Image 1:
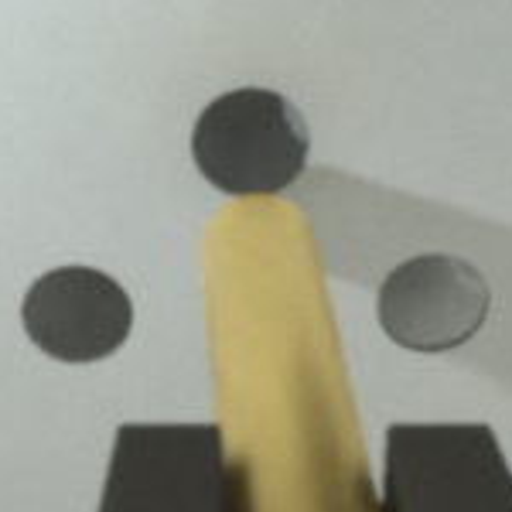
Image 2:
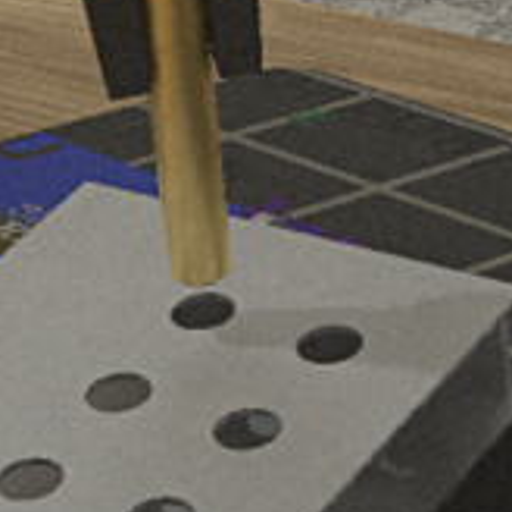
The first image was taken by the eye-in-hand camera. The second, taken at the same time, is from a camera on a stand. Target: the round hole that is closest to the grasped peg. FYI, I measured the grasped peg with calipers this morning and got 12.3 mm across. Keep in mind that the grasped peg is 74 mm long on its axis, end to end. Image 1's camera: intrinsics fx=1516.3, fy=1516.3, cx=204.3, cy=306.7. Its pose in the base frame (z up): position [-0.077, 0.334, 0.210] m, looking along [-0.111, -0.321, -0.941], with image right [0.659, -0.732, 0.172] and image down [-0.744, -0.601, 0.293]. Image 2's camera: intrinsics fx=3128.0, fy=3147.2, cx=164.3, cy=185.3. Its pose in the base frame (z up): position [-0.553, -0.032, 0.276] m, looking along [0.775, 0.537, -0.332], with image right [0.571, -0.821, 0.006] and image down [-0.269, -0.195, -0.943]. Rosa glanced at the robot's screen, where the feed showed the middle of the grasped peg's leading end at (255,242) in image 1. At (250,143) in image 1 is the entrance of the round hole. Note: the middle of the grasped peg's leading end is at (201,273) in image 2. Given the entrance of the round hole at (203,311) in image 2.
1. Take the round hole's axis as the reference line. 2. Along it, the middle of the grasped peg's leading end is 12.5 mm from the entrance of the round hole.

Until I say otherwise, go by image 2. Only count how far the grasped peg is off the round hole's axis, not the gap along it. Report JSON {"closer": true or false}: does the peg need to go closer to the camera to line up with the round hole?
{"closer": false}
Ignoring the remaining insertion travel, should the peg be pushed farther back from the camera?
Yes.
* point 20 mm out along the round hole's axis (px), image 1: (256,220)
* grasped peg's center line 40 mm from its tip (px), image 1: (290,454)
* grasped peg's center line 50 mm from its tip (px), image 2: (176,45)
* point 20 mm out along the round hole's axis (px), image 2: (189,225)
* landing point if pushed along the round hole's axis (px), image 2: (209,327)
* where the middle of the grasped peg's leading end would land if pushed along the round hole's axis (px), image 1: (252,193)
